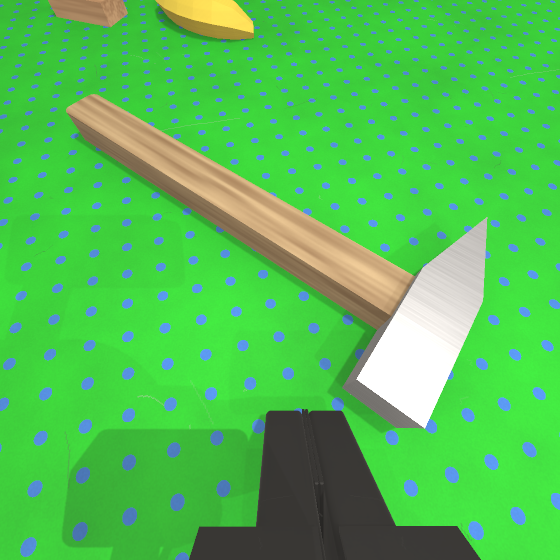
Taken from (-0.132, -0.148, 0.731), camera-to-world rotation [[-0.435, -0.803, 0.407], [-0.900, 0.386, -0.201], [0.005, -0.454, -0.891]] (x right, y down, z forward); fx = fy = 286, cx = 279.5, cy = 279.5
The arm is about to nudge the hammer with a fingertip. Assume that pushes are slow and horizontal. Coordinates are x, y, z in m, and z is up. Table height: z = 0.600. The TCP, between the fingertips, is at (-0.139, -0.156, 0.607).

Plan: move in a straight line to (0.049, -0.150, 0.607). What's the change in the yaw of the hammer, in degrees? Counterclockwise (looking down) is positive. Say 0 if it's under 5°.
-13
